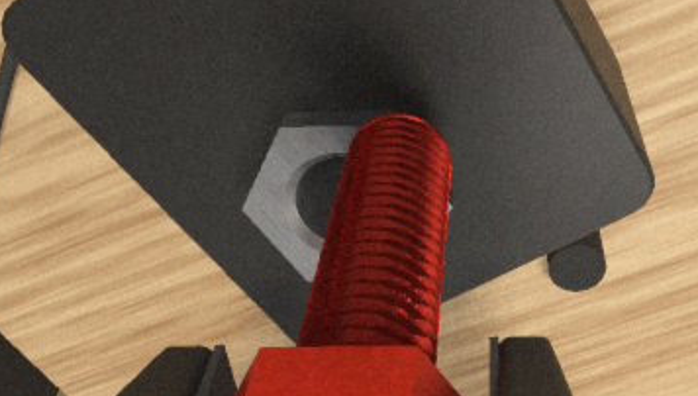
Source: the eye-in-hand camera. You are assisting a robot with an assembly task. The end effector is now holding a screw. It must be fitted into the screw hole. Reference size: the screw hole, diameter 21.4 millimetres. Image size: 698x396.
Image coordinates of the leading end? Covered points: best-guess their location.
(400, 157)
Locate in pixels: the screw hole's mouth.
(347, 208)
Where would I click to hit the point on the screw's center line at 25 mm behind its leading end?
(388, 231)
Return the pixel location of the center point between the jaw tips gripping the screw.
(363, 377)
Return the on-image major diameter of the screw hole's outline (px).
108
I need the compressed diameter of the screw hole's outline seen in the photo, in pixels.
88
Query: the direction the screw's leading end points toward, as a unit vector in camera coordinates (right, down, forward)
[-0.01, -0.61, 0.79]
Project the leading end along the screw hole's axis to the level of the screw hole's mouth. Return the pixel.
(400, 154)
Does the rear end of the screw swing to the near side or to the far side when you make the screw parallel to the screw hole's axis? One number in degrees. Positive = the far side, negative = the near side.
0
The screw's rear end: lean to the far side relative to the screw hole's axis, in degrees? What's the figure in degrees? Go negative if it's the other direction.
0
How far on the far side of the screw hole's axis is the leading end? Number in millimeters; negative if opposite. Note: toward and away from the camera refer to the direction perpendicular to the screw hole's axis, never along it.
-14.8
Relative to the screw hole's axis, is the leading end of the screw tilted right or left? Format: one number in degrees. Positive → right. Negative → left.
0
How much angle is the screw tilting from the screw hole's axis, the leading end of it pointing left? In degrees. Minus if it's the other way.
0
